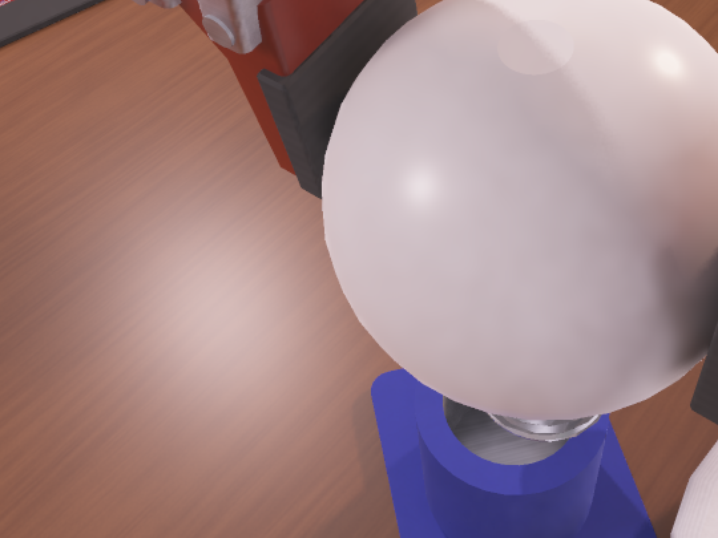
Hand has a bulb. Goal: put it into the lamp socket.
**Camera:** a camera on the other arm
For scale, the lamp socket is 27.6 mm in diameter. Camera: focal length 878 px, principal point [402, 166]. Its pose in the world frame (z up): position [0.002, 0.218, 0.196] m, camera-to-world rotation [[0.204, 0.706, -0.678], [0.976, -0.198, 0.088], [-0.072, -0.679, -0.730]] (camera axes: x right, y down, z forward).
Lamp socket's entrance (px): [510, 399]
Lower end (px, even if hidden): [542, 376]
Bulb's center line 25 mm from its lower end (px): [540, 314]
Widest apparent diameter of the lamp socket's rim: 138 px
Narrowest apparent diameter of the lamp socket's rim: 123 px
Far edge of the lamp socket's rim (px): [515, 340]
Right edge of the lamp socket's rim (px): [580, 406]
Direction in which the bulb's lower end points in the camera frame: [0.13, 0.59, 0.80]
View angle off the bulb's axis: 23°
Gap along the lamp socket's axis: 16.5 mm
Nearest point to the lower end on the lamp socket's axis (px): [512, 357]
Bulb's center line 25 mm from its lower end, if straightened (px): [548, 299]
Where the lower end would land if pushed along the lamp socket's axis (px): [538, 418]
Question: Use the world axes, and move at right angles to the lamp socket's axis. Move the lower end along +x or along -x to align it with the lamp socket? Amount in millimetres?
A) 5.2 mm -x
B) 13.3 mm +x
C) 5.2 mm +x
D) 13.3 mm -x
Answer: A
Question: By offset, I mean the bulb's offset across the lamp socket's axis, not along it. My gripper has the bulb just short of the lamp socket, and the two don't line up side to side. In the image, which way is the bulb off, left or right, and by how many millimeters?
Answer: Right, 5.7 mm
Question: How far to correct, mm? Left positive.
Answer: 5.7 mm
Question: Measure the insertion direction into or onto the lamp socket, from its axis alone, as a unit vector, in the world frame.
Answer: [0.00, 0.00, -1.00]
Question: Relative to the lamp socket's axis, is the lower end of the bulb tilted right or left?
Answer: Right
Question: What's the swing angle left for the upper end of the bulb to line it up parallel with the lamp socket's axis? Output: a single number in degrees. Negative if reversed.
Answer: -3
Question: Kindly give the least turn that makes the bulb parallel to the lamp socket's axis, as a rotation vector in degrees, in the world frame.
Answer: [-5, -5, 0]
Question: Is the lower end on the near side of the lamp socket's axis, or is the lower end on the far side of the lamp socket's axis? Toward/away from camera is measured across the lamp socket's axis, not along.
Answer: Near side
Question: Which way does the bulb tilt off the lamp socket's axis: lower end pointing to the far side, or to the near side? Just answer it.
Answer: Far side
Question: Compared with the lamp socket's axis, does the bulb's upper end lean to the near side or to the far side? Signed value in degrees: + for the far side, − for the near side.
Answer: -7
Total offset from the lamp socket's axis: 6.6 mm
